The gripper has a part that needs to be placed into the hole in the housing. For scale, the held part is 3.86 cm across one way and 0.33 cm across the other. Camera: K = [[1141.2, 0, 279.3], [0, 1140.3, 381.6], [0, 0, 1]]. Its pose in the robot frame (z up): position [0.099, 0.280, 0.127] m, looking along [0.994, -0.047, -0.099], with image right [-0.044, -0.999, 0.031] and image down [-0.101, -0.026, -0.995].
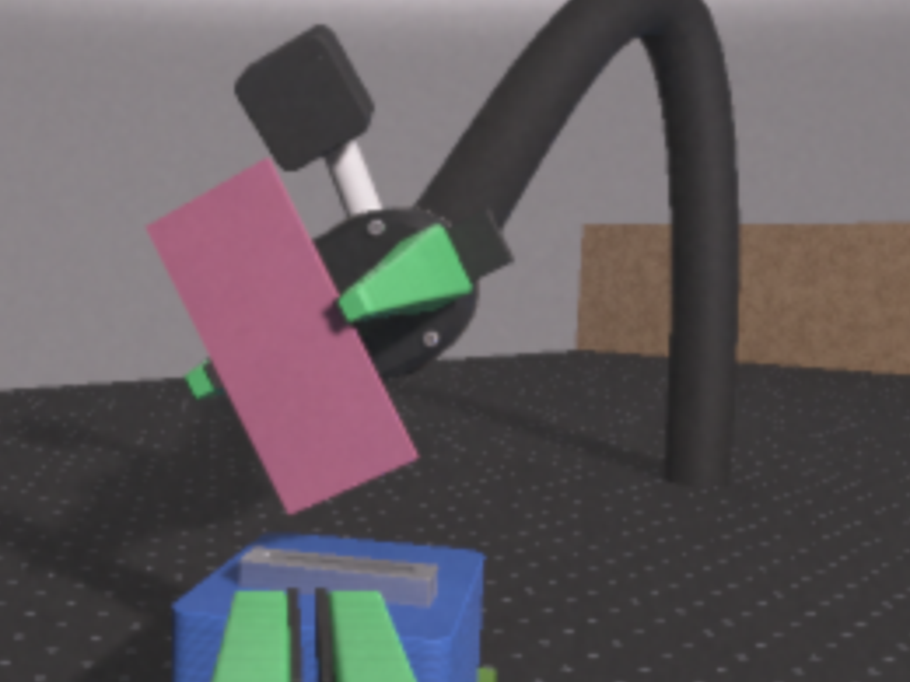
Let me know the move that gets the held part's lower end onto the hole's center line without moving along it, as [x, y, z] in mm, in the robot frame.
[-12.4, 4.3, 0.0]
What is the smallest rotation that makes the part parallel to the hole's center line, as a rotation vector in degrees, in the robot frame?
[28, -5, 0]
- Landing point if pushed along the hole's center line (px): (350, 550)
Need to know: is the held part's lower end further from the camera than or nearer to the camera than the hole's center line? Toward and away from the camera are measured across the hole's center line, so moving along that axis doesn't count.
Further
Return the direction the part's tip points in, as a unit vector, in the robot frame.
[-0.09, -0.47, -0.88]
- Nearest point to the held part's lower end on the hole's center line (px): (341, 495)
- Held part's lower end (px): (352, 486)
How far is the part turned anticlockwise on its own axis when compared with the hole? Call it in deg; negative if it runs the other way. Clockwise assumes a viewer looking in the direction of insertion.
-3
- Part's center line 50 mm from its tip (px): (268, 317)
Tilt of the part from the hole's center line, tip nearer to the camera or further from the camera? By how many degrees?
Nearer, 2 degrees
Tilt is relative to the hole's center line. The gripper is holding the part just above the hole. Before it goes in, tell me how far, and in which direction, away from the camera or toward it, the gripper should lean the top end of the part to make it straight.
2 degrees, toward the camera
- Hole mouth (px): (338, 562)
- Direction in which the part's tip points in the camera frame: [0.45, 0.89, 0.02]
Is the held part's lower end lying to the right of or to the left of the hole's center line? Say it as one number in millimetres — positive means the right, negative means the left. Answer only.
2.9
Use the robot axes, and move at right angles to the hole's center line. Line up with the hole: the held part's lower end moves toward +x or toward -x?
-x
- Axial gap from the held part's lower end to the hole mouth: 17.3 mm
